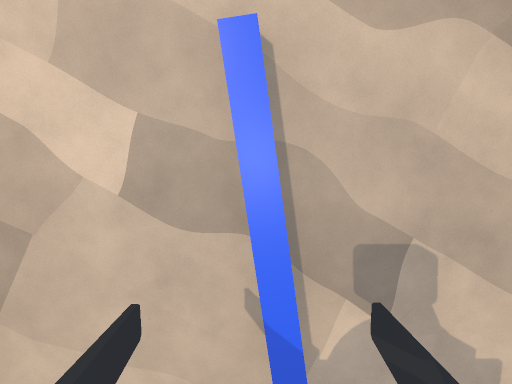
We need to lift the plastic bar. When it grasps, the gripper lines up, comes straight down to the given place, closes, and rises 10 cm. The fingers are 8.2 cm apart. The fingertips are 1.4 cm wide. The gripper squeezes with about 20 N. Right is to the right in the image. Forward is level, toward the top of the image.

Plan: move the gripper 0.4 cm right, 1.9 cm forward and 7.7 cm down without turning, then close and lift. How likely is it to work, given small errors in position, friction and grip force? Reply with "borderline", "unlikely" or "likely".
likely

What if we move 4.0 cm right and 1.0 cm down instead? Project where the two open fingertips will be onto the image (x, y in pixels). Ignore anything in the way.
(252, 305) and (463, 304)

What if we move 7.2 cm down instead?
(185, 252) and (326, 252)

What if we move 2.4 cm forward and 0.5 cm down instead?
(142, 250) and (368, 249)

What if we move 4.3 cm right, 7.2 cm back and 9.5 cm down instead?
(257, 342) and (377, 341)

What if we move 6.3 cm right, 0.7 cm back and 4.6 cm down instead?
(298, 282) and (461, 282)

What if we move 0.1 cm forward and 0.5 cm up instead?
(135, 326) and (377, 324)

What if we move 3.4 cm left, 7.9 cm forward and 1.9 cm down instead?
(57, 99) and (273, 98)
